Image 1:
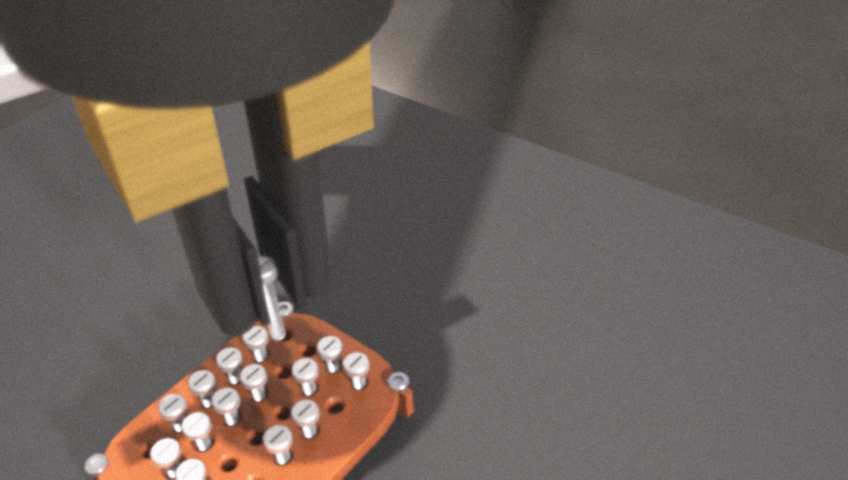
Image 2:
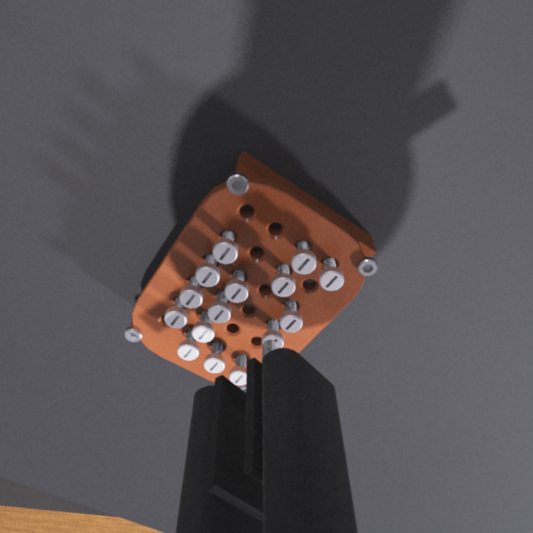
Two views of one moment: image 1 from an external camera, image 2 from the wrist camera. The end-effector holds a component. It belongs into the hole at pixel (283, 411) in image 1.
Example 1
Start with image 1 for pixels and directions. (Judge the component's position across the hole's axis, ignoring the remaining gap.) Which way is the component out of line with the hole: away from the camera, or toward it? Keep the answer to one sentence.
It is out of line away from the camera.
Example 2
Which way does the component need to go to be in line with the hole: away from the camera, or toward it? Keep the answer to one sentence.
It needs to go toward the camera.
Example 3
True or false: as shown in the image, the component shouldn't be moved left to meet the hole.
False
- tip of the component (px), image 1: [278, 334]
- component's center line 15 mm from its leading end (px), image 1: [268, 297]
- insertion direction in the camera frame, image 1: [0.04, 0.74, 0.67]
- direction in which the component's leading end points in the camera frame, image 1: [0.04, 0.74, 0.67]
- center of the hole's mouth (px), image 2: [265, 291]
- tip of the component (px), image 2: [269, 344]
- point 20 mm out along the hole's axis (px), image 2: [262, 330]
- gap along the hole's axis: 3.04 cm
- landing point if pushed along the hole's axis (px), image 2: [273, 282]
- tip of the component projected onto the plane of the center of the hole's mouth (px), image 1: [294, 401]
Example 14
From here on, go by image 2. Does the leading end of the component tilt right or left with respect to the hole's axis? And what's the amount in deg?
Unclear from this view: probably between 7° left and 22° right. I'd look again from closer, or from another side.
